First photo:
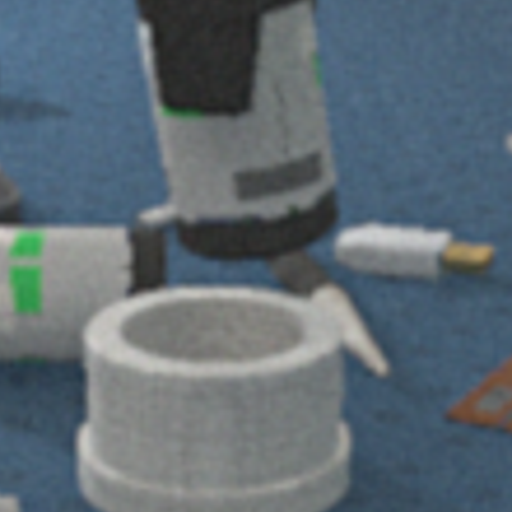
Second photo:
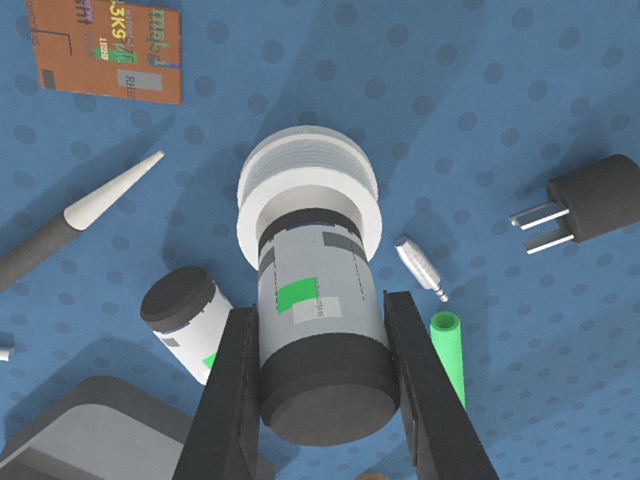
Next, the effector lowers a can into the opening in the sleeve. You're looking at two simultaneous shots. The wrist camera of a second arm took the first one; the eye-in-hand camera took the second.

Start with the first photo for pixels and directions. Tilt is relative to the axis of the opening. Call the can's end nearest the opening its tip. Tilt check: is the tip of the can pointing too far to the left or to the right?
right
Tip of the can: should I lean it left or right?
Left.
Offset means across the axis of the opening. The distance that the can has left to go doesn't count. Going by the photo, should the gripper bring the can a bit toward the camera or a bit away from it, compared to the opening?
A bit away from the camera, 2.7 mm.
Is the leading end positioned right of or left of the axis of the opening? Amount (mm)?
Right, 8.6 mm
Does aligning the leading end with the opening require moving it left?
Yes
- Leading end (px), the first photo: [260, 238]
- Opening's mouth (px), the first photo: [215, 328]
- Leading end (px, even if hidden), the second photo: [309, 243]
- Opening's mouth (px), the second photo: [310, 233]
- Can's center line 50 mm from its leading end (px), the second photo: [330, 398]
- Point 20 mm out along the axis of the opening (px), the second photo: [312, 269]
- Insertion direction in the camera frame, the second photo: [-0.06, -0.55, 0.83]
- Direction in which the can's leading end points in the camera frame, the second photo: [-0.12, -0.66, 0.74]
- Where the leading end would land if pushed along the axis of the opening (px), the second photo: [307, 210]
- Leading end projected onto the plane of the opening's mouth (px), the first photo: [259, 333]
